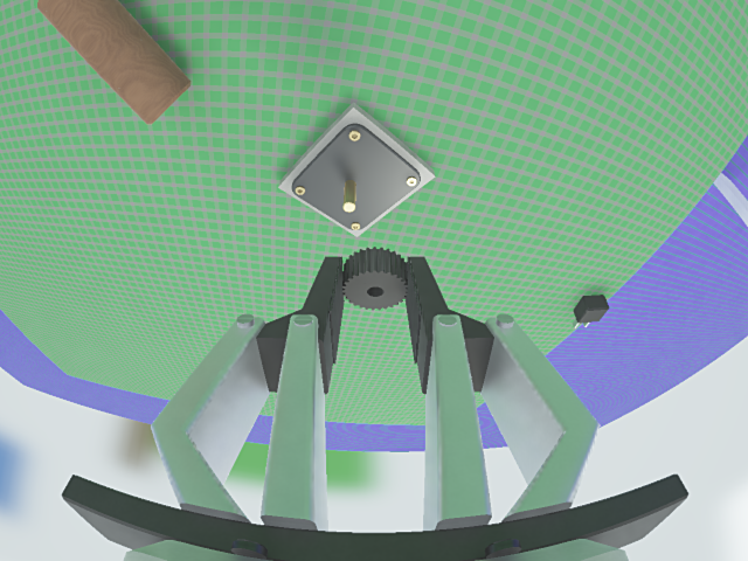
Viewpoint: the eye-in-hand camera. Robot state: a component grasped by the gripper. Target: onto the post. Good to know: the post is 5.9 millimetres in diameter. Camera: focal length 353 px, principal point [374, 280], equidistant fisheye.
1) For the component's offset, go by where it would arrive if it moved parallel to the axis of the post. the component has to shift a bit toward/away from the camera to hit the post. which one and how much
away, 5.9 mm
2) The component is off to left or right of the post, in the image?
Right
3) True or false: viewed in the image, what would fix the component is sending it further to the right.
False
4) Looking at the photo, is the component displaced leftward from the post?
No
